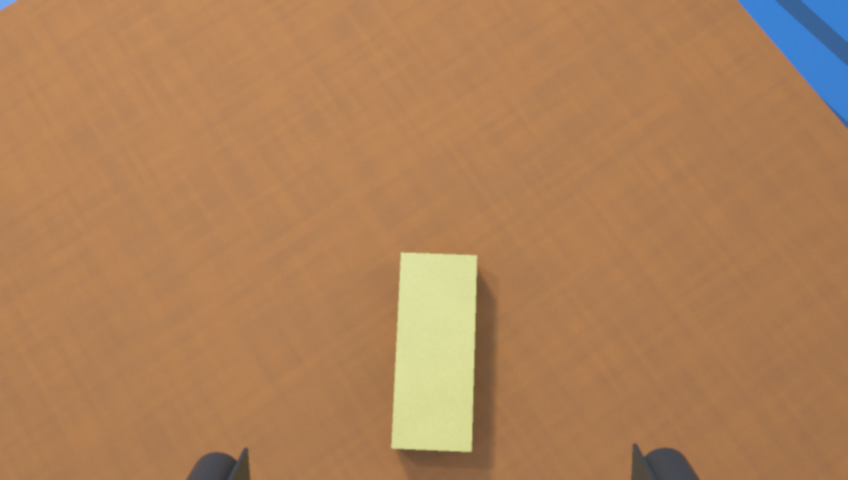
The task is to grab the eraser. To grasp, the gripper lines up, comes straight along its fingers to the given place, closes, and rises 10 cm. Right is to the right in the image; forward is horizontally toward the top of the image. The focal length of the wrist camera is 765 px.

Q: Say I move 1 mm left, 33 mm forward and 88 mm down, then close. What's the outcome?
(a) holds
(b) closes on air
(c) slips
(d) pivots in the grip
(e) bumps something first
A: a

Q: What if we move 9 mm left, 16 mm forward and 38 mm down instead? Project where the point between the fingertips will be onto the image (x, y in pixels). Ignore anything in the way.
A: [402, 386]

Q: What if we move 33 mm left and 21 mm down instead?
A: [285, 462]

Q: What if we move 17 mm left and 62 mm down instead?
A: [375, 452]

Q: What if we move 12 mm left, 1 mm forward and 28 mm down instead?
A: [383, 455]
